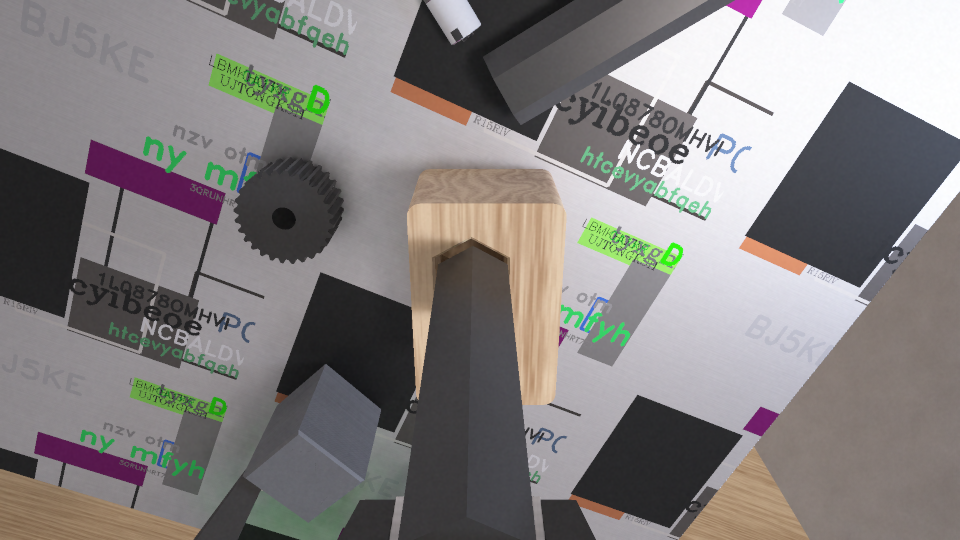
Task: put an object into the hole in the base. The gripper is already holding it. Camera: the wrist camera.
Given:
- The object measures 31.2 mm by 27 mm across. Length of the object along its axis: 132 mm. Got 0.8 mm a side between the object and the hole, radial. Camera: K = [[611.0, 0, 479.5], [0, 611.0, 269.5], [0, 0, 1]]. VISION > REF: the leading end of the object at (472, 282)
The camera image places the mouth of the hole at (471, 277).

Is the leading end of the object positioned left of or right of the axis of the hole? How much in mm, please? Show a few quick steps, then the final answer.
Tip at (472, 282), hole at (471, 277)
Gap along the axis ≈ 3.8 mm
Pushed straight in, it lands at (473, 278)
Its miss has a component of 1.8 px right
Scale that way ≈ 2.51 px/mm
Offset = 1.8 / 2.51 = 0.7 mm
Answer: right, 0.7 mm
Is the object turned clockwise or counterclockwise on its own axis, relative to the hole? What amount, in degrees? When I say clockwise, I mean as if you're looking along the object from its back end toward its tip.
0°
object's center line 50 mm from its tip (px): (471, 351)
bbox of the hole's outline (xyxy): [434, 241, 507, 312]
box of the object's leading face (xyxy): [438, 248, 507, 314]
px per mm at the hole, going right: 2.5
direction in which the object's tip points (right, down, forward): [0.00, -0.42, 0.91]
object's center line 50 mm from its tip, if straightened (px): (471, 350)
